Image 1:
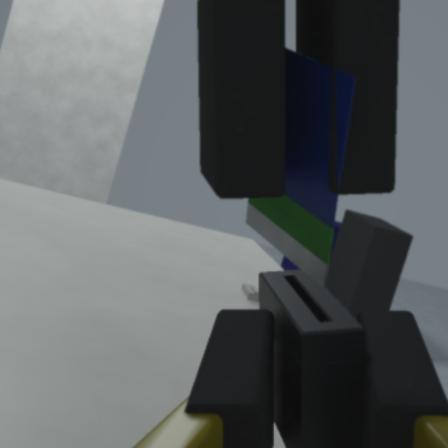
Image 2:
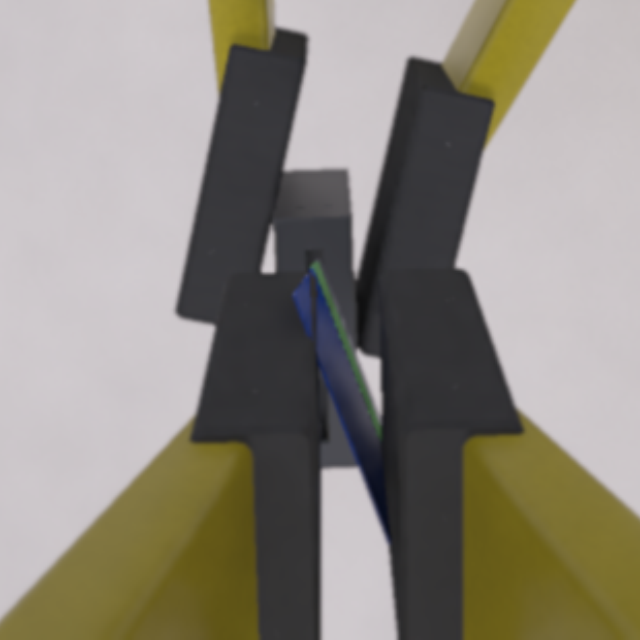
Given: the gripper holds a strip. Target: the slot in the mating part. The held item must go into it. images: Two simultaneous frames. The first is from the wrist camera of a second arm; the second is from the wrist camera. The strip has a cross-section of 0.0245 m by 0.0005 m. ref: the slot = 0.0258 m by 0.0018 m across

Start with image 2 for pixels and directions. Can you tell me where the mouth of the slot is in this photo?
[317, 347]
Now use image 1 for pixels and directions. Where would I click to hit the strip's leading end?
[282, 252]
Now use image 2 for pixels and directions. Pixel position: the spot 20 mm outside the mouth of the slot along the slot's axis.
[316, 419]
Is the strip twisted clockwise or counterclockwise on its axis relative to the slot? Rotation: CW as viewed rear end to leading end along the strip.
counterclockwise
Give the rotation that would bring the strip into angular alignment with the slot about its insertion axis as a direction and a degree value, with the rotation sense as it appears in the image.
clockwise 19 deg
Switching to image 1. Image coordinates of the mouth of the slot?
[306, 296]
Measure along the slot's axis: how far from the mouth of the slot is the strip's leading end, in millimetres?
8.6 mm
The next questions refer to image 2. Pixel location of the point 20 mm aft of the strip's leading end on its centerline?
[347, 390]
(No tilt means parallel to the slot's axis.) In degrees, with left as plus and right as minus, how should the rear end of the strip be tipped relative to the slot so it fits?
-3°
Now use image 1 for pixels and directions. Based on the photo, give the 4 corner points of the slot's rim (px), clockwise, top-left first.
[284, 276], [293, 275], [331, 320], [321, 321]
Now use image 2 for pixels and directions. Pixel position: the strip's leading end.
[355, 355]
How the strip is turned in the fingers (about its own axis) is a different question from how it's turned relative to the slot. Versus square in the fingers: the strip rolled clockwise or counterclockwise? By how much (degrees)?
20° counterclockwise
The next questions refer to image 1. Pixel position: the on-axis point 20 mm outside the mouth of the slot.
[306, 181]
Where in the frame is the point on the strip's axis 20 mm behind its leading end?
[296, 137]
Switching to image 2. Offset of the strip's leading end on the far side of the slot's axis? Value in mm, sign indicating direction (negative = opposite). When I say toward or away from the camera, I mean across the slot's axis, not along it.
-2.5
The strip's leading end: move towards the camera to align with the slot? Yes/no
no
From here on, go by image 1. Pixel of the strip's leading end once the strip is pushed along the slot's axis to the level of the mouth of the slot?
[282, 302]
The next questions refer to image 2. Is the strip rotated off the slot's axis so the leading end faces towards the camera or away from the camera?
away
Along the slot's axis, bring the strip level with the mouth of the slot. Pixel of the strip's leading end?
[353, 327]
